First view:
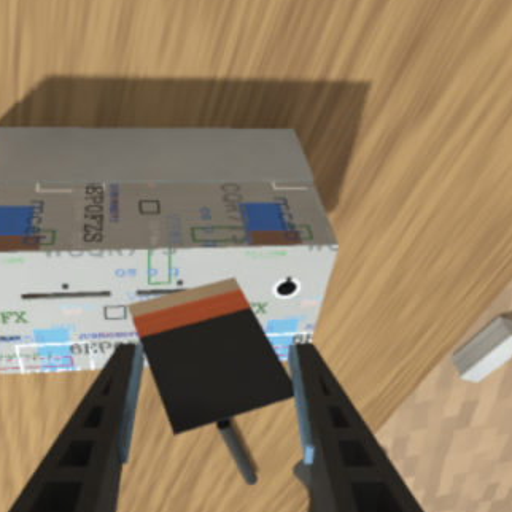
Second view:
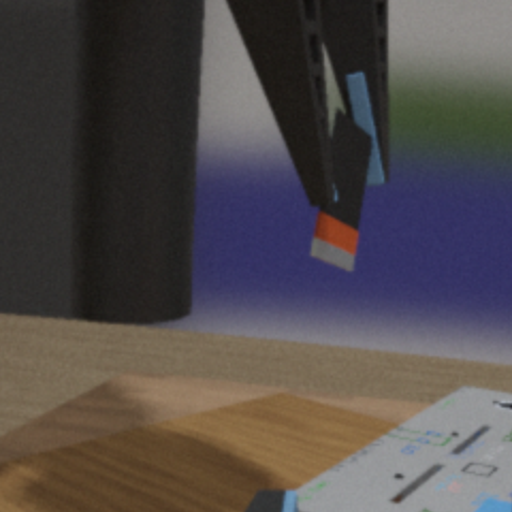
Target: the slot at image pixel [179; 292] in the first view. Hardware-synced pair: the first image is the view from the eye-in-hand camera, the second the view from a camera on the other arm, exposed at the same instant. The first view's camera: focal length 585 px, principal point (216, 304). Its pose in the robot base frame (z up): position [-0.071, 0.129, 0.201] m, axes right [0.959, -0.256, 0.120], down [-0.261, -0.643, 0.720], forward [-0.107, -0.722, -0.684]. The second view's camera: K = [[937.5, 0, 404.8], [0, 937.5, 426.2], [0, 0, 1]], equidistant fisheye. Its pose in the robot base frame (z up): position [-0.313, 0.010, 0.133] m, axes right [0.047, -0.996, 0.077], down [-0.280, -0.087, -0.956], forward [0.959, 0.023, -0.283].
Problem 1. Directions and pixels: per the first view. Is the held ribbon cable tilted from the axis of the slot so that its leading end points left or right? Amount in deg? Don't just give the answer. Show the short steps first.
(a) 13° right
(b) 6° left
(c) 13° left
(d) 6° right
Leading end at (182, 292)
30 mm back along its center line: (229, 395)
If it were straight, that would be at (194, 401)
The difference has a component of 35.6 px right
At about 5.14 px/mm, that's 35.6 / 5.14 = 6.9 mm
Its back end leans asin(6.9 / 30) = 13° that way, so its leading end points left
Answer: c
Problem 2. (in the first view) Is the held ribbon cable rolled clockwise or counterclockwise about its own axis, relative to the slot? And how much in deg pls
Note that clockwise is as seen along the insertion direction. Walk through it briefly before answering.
Across its leading end, its midline runs from (128, 306) to (233, 278)
Matched to the slot, that would run from (127, 303) to (233, 281)
So it's rolled about 4° counterclockwise
Answer: 4° counterclockwise
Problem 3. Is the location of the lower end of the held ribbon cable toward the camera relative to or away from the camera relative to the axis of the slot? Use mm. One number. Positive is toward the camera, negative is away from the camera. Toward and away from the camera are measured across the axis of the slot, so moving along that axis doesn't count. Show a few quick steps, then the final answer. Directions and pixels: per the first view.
The first view: leading end at (182, 292), slot at (179, 292)
The second view: leading end at (332, 263), slot at (471, 438)
Let g be the gap along the axis, d the offset away from the first view's camera, and s the offset to the right in the first view
s ≈ 0.7 mm
In the first view it looks 0.1 mm out along the axis: 0.71 g + 0.7 d = 0.1
In the second view it looks 37.8 mm out along the axis: 0.96 g - 0.05 d + 0.28 s = 37.8
Solving: g = 37.2 mm, d = -37.6 mm
Answer: 37.6
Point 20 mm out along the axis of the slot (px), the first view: (184, 339)
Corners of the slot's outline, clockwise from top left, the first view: (136, 290), (221, 288), (221, 293), (136, 295)
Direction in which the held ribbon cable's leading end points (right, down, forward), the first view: [-0.35, -0.69, 0.64]
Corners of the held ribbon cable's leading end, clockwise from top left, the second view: (310, 255), (314, 255), (352, 271), (348, 270)
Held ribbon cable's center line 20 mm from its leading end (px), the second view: (346, 181)
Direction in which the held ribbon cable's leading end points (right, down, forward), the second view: [-0.16, 0.99, 0.06]
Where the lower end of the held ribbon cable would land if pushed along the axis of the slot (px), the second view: (323, 414)
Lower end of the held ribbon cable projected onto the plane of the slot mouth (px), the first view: (171, 195)
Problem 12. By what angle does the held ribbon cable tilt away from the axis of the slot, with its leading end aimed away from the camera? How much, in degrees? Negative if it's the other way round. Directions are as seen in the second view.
-13
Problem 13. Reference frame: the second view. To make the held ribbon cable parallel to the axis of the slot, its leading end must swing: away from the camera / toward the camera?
Away
